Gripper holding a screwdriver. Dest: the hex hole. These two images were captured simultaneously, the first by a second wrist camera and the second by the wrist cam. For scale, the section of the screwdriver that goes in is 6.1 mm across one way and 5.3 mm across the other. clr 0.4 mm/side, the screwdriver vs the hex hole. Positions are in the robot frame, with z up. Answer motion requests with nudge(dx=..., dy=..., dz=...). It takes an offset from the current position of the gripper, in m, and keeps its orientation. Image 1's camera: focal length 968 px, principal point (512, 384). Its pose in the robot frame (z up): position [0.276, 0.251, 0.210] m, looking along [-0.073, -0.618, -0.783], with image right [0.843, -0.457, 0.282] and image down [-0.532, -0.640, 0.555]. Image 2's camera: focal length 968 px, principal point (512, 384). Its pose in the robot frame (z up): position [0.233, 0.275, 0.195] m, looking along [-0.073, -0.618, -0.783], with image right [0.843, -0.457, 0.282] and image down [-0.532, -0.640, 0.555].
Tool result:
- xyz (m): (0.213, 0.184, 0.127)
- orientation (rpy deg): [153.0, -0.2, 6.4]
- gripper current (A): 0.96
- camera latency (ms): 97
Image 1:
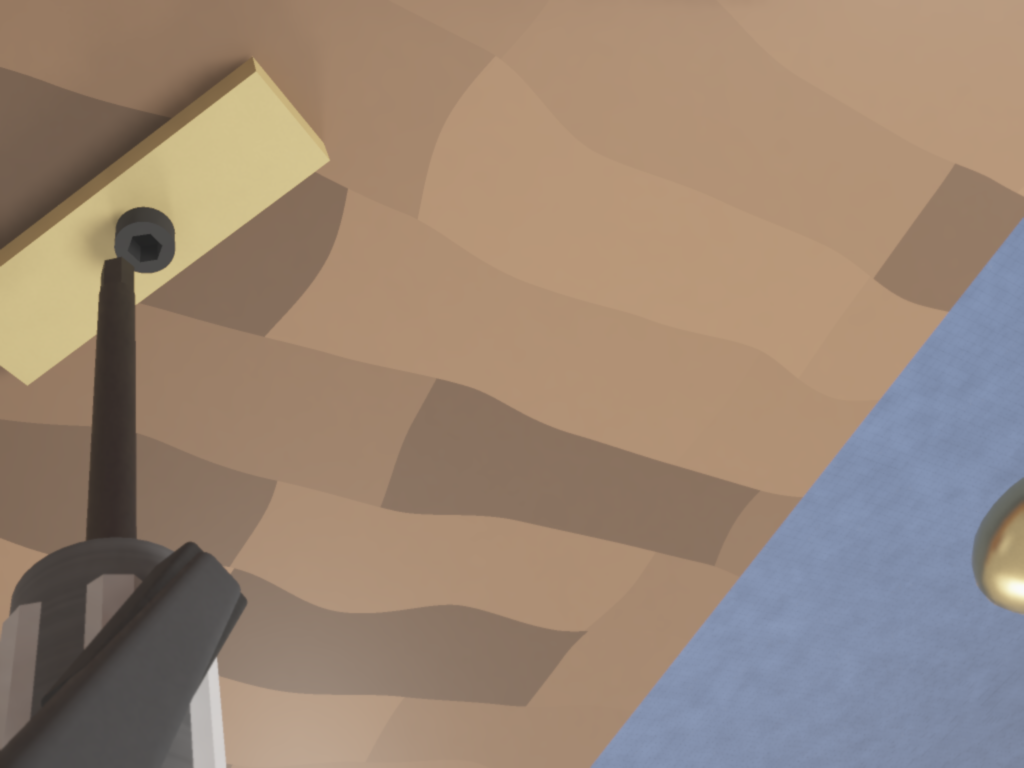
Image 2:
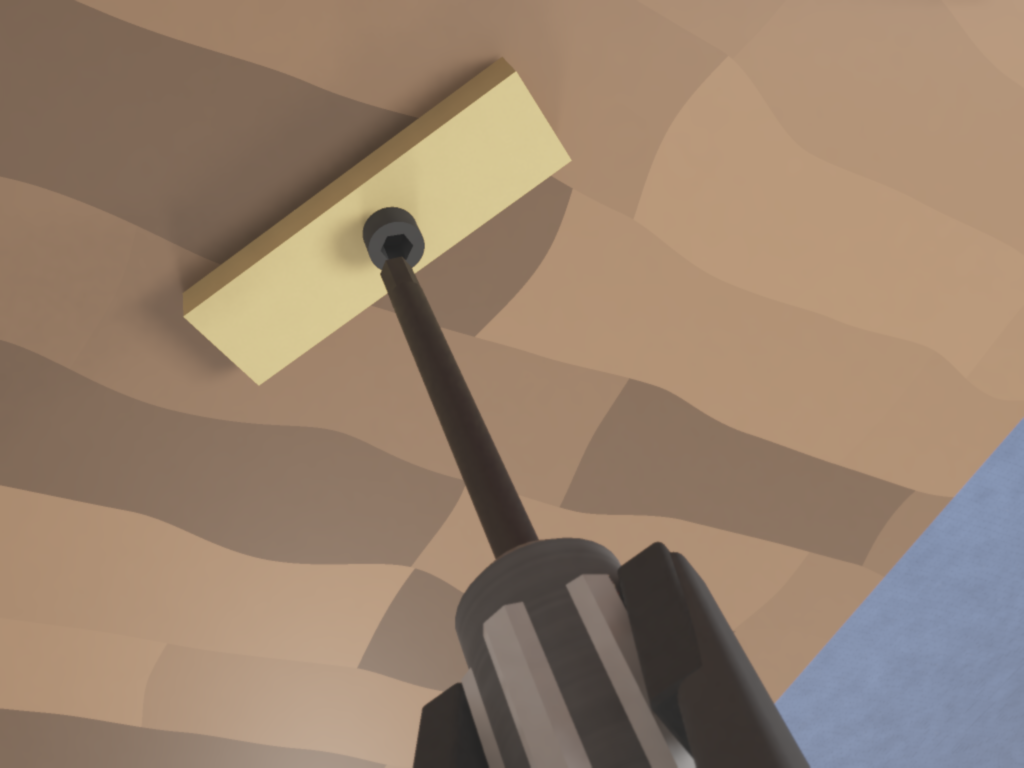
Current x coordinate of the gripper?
0.213
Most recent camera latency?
97 ms
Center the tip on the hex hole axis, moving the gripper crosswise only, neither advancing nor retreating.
nudge(dx=0.001, dy=-0.006, dz=0.000)
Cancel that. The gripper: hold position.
nudge(dx=0.000, dy=0.000, dz=0.000)
